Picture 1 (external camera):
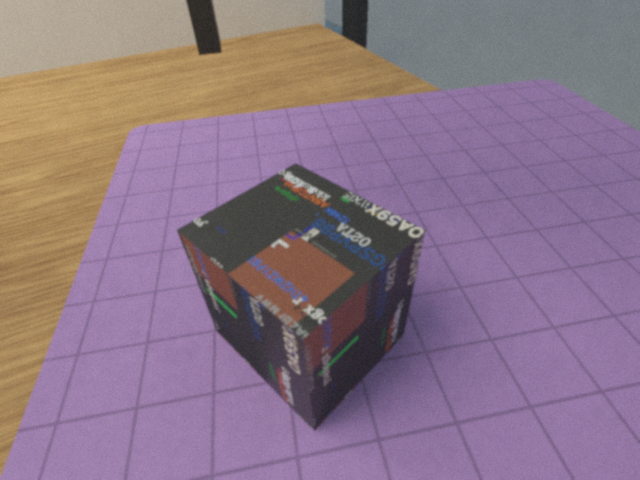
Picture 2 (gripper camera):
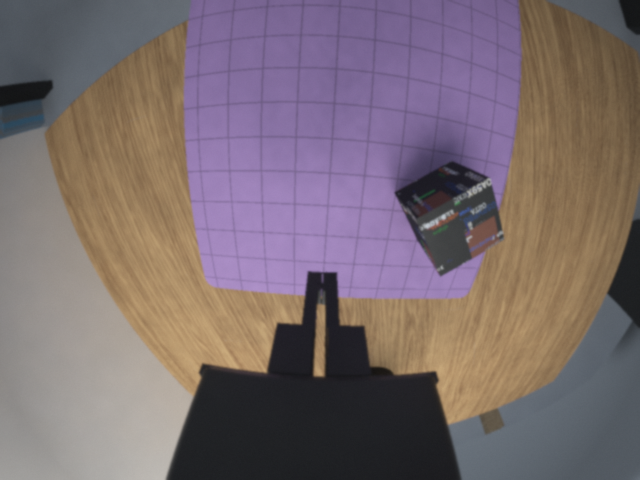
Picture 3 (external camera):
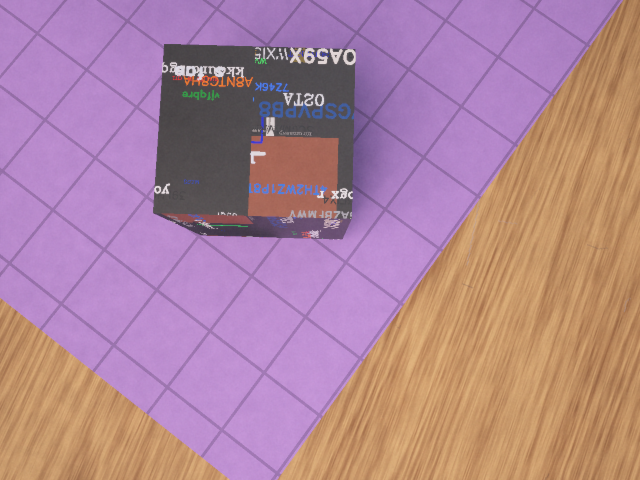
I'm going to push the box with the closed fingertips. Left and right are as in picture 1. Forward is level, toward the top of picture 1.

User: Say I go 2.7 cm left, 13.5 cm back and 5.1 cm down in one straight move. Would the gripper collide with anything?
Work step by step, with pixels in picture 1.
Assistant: Path of the gripper's tip: (210, 48) to (90, 325)
Height above the table: 10.3 cm to 5.1 cm
Nothing is in the way.
Answer: No.
